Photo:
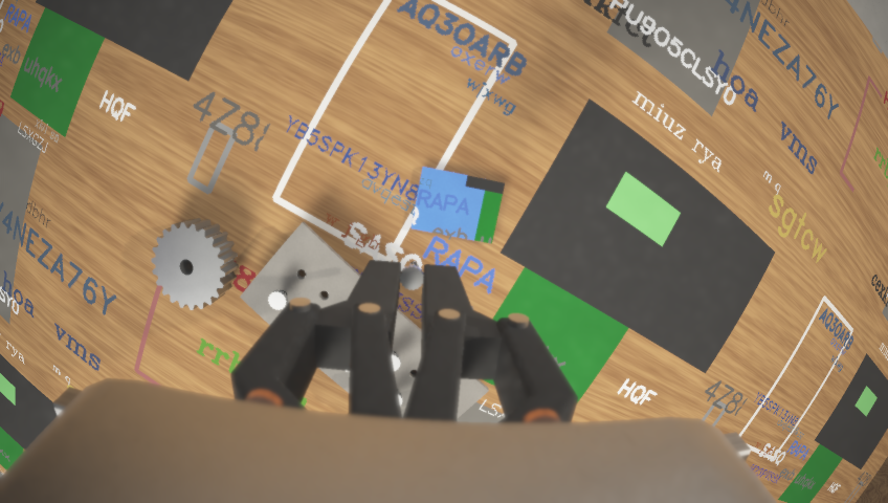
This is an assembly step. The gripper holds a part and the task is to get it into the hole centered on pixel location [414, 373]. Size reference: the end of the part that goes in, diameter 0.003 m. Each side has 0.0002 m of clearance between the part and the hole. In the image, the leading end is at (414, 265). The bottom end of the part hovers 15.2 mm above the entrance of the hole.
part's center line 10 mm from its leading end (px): (412, 272)
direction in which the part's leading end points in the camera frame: [-0.02, -0.19, 0.98]
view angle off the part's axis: 13.2°
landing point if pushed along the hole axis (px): (414, 255)

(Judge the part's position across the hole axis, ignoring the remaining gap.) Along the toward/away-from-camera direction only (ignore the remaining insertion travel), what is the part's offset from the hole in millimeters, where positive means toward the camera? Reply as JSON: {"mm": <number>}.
{"mm": 48.2}

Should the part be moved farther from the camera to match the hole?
Yes

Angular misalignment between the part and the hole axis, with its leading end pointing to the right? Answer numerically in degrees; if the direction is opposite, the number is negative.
1.6
